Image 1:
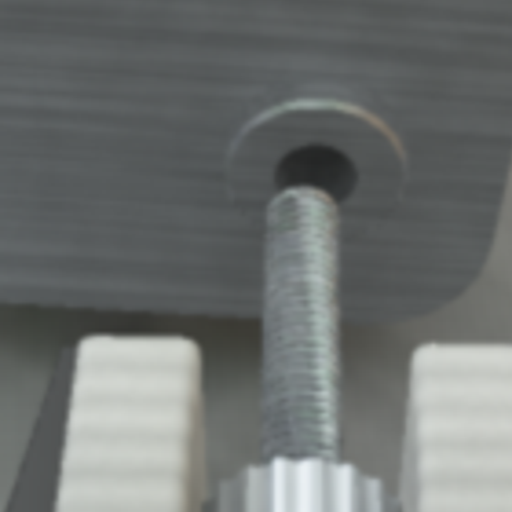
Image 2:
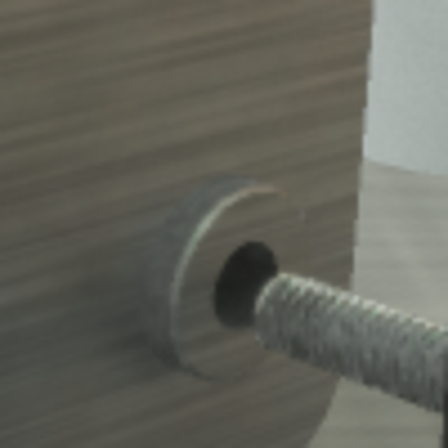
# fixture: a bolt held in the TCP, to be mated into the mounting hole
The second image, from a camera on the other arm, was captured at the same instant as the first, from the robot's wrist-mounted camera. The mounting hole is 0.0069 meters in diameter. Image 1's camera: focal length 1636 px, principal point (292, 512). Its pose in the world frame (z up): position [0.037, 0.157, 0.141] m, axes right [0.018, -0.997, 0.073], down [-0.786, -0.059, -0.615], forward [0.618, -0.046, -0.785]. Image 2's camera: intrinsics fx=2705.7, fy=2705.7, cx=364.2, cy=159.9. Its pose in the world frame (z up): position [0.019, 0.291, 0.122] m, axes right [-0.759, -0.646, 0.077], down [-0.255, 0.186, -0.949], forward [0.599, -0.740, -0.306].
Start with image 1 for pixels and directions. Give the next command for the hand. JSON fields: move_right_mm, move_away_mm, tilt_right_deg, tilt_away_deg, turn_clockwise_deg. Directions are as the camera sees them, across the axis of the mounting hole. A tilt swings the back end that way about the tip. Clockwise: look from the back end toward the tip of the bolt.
{"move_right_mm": 1.1, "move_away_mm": -0.2, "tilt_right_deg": -1, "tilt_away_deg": 1, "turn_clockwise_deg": 0}
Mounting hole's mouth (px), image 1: (315, 177)
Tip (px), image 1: (302, 213)
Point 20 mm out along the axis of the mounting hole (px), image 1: (313, 352)
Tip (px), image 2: (277, 309)
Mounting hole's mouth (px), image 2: (245, 286)
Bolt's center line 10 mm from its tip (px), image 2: (383, 348)
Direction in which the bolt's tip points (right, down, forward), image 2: [-0.77, -0.24, 0.59]
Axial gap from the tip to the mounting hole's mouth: 4.2 mm
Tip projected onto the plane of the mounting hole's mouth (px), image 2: (235, 293)
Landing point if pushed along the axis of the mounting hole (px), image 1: (303, 179)
